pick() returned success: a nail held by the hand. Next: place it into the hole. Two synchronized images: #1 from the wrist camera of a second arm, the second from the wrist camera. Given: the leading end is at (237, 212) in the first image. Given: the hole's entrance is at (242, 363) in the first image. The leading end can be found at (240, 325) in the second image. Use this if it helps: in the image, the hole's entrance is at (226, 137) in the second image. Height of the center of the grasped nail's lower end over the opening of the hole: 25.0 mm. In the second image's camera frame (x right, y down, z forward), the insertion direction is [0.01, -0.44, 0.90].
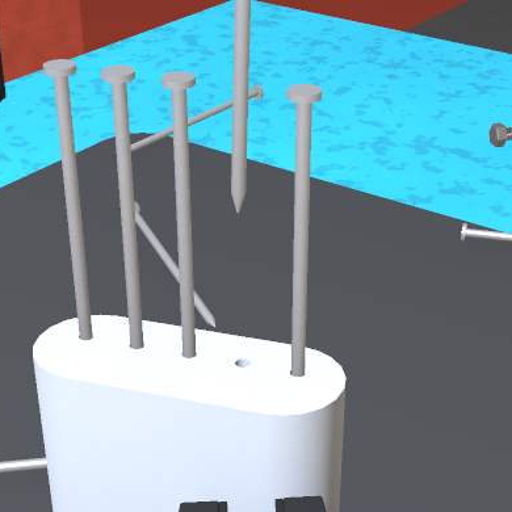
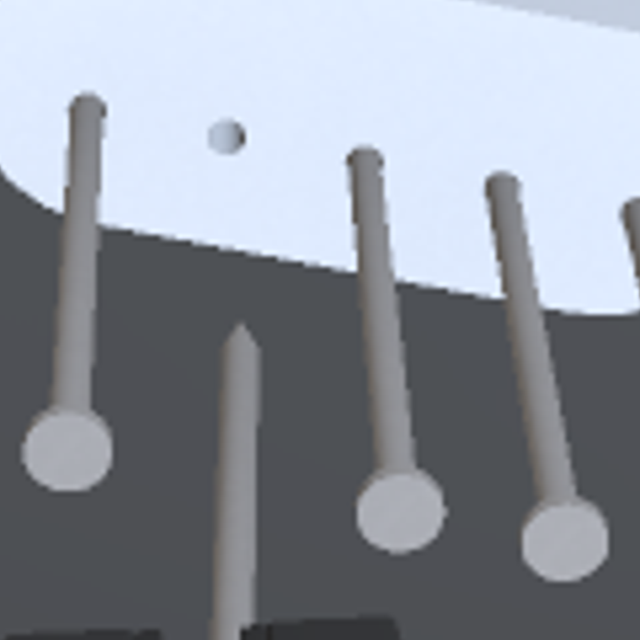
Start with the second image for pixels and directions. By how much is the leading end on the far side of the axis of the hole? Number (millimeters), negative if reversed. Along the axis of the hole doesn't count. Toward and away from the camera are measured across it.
0
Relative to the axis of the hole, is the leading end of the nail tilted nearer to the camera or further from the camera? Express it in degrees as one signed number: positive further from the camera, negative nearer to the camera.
-3
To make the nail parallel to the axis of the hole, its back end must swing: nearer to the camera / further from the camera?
nearer
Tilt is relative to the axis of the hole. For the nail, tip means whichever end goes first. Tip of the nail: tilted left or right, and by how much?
Right by 2°
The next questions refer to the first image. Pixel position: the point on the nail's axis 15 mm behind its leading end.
(240, 108)
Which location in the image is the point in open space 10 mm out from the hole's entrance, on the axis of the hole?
(242, 306)
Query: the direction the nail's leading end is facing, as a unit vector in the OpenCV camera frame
[-0.02, 0.85, 0.53]
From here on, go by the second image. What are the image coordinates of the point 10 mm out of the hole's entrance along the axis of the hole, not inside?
(227, 205)
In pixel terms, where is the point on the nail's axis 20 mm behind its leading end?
(235, 515)
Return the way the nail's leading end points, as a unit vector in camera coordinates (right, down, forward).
[0.03, -0.48, 0.88]
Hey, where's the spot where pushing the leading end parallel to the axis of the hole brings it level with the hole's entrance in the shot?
(235, 143)
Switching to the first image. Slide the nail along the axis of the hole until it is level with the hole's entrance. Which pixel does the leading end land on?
(239, 361)
